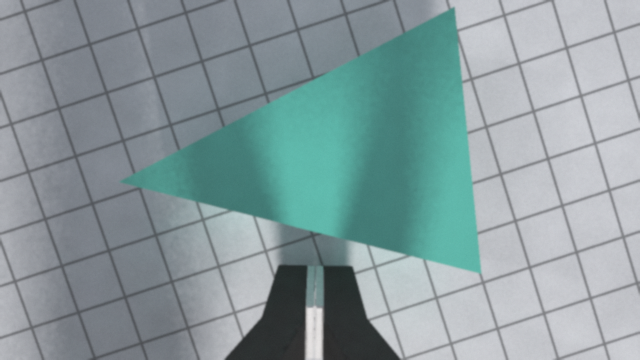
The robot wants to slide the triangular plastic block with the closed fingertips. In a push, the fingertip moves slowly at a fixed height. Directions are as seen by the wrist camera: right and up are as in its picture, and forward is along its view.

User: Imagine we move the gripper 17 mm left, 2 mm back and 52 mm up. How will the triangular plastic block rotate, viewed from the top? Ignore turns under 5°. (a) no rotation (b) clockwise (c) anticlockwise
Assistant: b

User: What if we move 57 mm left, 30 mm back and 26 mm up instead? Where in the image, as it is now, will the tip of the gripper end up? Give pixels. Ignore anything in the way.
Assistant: (74, 219)
